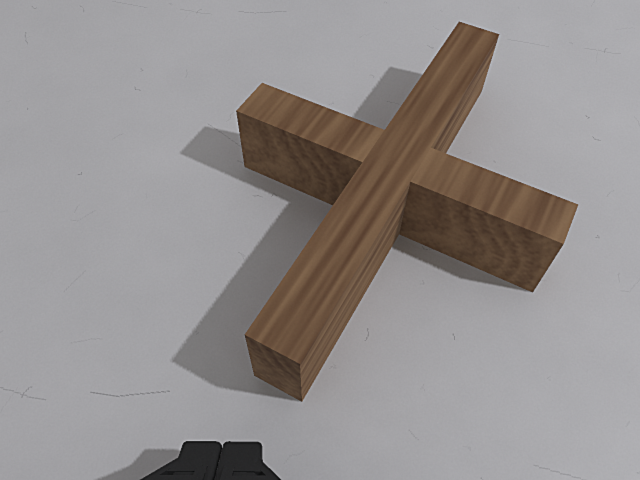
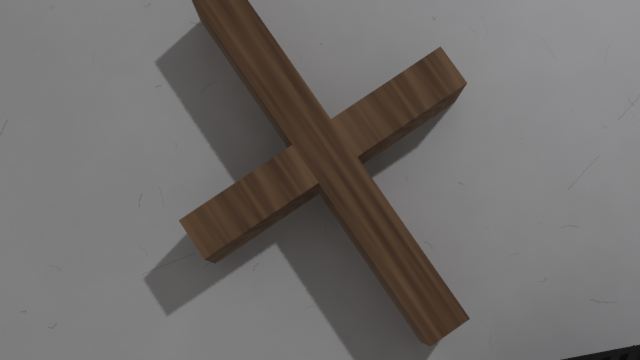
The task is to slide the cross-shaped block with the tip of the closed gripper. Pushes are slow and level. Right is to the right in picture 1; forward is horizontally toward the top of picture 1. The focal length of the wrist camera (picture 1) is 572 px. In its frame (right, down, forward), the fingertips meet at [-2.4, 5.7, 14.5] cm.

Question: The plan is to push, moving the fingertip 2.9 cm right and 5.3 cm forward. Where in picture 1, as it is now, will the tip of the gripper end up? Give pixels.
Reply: [333, 283]

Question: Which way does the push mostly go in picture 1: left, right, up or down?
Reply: up

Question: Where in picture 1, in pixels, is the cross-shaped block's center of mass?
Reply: [392, 183]

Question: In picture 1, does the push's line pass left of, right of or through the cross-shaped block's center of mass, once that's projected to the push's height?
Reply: Through it

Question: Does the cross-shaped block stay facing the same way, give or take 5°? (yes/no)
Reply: yes
